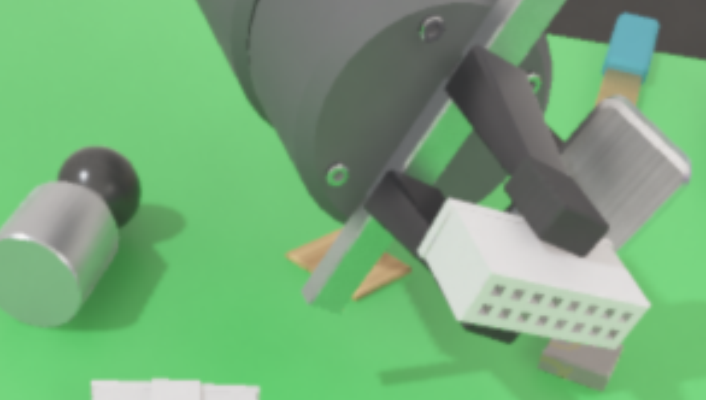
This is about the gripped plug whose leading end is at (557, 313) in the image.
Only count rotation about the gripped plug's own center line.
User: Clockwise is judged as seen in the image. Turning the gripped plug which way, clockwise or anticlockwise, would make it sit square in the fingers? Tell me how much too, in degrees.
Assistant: clockwise, 8.9 deg

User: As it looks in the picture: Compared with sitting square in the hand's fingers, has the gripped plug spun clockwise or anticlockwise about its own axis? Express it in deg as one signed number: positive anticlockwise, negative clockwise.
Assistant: +8.9

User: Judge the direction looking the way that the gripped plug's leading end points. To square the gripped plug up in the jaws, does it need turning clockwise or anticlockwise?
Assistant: anticlockwise
